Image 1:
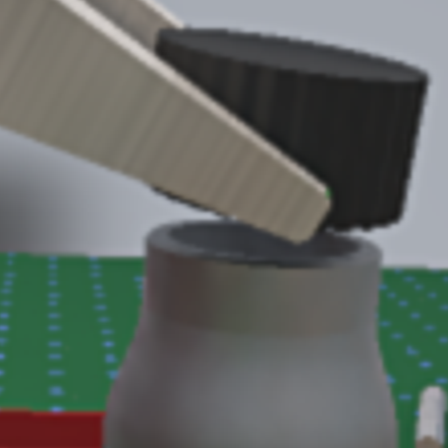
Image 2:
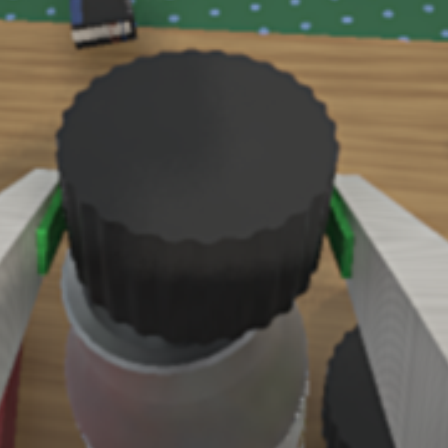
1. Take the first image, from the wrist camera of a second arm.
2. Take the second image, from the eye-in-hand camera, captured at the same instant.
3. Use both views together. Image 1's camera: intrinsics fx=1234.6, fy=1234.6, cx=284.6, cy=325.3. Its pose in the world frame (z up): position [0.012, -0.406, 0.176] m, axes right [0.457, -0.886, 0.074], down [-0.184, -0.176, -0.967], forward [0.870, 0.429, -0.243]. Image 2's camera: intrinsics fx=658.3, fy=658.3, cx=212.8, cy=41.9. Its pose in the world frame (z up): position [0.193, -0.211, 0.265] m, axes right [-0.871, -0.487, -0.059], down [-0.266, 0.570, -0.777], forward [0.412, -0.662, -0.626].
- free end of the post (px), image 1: (264, 238)
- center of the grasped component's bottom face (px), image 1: (272, 193)
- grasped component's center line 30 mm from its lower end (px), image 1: (294, 53)
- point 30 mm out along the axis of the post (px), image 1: (274, 102)
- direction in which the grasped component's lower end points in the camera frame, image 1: [-0.16, 0.93, 0.32]
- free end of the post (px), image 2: (171, 259)
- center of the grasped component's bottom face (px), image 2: (196, 227)
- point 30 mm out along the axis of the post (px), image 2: (157, 178)
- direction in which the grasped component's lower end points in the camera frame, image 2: [-0.03, 0.83, 0.56]
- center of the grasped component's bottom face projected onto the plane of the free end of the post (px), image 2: (199, 256)
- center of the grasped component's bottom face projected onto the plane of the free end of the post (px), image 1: (268, 244)
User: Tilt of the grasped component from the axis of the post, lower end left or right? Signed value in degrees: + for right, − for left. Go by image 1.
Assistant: -5
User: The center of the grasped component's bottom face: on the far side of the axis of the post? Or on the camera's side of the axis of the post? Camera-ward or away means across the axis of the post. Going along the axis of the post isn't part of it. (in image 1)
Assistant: camera's side
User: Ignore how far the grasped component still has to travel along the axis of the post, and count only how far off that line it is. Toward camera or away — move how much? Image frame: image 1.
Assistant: 7 mm away from the camera.
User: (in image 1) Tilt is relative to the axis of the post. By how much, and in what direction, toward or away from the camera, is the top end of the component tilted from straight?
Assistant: 5° toward the camera
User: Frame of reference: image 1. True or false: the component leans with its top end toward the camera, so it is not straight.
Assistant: True
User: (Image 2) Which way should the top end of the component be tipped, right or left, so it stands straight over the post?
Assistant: It should be tipped left.
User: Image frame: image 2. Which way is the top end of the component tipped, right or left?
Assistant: It's tipped right.
